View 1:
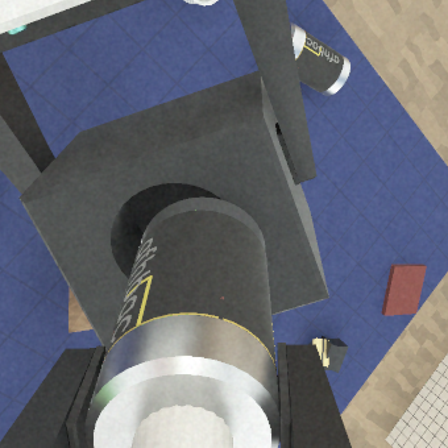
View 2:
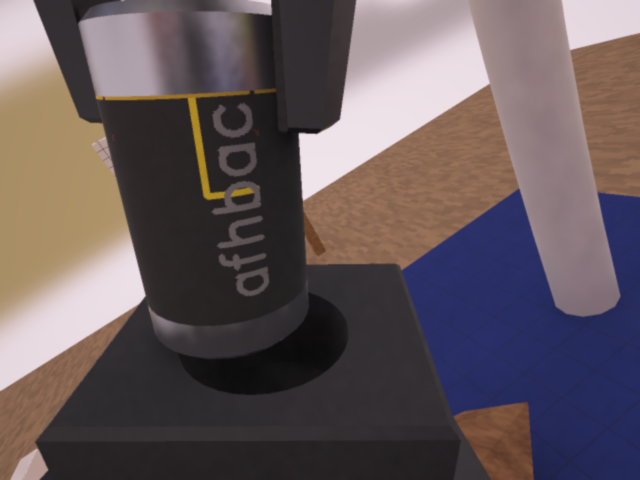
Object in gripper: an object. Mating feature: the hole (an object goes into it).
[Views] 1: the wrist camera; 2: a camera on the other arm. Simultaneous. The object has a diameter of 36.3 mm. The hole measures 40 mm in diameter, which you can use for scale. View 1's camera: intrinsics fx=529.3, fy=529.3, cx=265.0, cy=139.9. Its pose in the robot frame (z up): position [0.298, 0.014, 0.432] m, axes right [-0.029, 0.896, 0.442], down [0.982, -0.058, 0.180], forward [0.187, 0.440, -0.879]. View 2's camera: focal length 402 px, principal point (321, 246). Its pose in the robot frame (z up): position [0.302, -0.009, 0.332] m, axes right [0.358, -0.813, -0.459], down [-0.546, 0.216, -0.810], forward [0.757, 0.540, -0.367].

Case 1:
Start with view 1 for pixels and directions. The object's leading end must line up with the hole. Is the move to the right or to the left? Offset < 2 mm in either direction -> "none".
Left

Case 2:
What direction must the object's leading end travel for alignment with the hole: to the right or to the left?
Left

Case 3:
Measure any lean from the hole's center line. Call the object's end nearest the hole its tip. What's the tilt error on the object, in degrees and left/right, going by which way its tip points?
2° left

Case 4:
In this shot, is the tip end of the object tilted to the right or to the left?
It's tilted to the left.

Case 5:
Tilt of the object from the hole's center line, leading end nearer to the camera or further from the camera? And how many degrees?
1 degree nearer

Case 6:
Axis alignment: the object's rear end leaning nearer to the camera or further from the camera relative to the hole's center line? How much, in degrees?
1 degree further
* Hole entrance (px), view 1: (177, 243)
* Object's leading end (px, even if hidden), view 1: (204, 248)
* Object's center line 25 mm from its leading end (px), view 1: (198, 303)
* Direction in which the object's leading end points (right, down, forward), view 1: [-0.05, -0.36, 0.93]
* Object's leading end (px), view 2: (234, 315)
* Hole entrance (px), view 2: (265, 331)
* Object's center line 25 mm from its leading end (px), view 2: (220, 218)
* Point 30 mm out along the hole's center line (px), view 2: (253, 214)
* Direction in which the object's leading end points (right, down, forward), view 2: [0.04, 0.91, 0.41]
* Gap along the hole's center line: 2.8 mm
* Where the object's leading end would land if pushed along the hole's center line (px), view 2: (236, 324)
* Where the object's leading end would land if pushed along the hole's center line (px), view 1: (204, 244)

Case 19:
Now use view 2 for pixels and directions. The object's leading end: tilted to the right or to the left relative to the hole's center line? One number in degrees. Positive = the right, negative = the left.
1
